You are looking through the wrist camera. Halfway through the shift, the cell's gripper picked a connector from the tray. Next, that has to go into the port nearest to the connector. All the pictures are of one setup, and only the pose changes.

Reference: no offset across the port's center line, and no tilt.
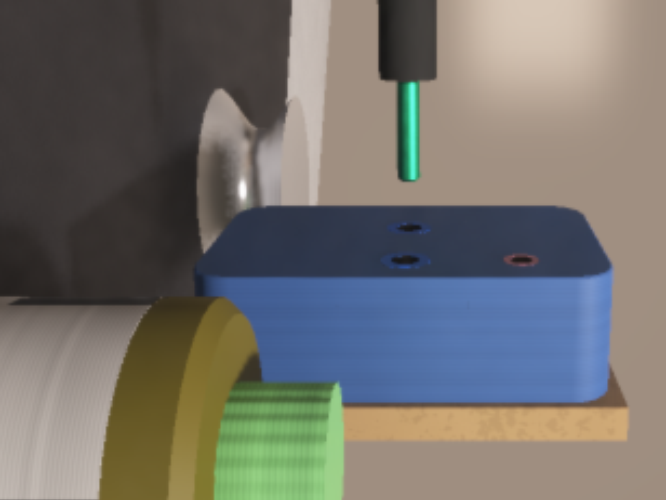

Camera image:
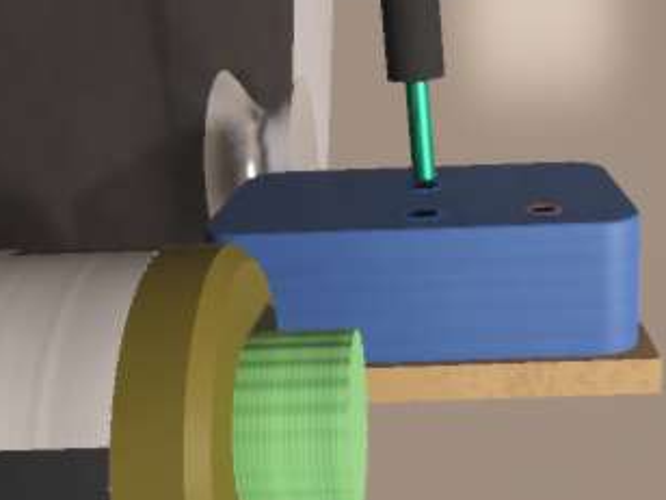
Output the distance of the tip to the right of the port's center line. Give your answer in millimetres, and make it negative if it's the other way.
0
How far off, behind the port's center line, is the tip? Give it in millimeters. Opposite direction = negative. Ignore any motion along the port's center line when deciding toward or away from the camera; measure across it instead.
+4
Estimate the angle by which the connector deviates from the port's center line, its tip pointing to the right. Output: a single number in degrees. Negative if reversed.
+2
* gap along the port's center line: 0 mm
